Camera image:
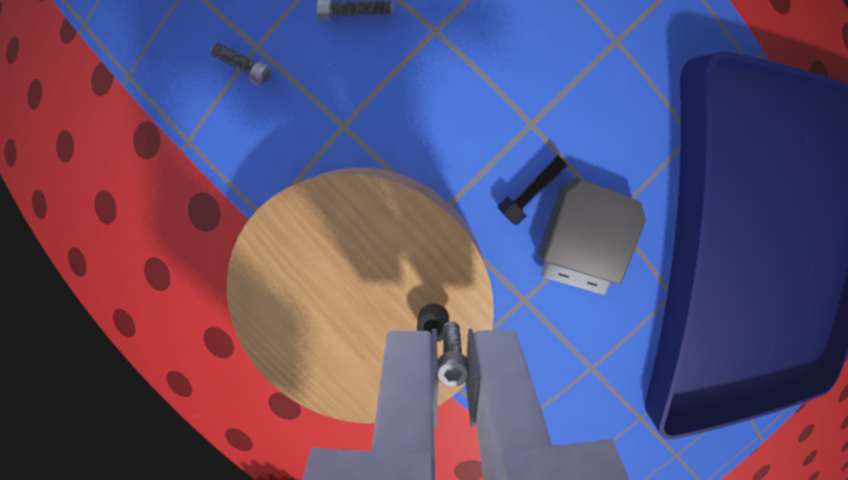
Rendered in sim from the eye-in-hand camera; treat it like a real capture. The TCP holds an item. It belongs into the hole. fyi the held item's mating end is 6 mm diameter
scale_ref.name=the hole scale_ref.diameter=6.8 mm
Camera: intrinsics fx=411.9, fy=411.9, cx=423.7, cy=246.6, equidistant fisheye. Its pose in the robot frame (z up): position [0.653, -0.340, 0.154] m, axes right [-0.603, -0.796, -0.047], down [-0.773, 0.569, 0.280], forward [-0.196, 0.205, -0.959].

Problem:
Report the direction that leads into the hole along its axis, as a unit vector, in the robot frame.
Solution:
[0.00, 0.00, -1.00]
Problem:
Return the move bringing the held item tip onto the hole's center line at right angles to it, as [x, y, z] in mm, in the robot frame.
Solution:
[3.8, 5.1, 0.0]
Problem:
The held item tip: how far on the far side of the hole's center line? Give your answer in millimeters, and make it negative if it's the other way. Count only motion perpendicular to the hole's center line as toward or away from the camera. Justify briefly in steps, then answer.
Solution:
Leading end at (451, 328), hole at (433, 328)
Gap along the axis ≈ 0.2 mm
Pushed straight in, it lands at (451, 328)
Its miss has a component of 0.1 px towards the camera
Scale that way ≈ 2.61 px/mm
Offset = 0.1 / 2.61 = 0.0 mm
So: 0.0
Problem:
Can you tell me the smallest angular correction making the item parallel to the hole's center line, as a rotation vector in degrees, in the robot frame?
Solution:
[0, 0, 0]
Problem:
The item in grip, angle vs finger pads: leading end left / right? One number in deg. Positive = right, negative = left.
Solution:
+3
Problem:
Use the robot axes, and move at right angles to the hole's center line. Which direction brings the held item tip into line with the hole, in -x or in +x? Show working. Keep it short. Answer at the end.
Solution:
Move right ≈ -6.3 mm, along [-0.60, -0.80, 0.00]
Move away from the camera ≈ 0.0 mm, along [-0.80, 0.60, 0.00]
x: -6.3 × -0.6 + 0.0 × -0.8 = 3.8 mm
So: +x
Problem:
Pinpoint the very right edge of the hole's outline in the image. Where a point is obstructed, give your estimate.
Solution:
(443, 328)
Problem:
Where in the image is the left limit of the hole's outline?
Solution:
(422, 328)
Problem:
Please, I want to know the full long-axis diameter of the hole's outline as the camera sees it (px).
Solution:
20
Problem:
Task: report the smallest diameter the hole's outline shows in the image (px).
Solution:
18
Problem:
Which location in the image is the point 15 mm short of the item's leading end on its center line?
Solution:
(452, 351)
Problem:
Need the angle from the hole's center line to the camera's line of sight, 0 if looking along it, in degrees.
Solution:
28
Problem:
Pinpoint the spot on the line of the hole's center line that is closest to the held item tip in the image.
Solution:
(433, 328)
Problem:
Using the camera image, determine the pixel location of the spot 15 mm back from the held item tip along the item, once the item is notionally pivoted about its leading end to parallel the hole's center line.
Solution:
(452, 351)
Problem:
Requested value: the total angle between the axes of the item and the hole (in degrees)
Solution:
0
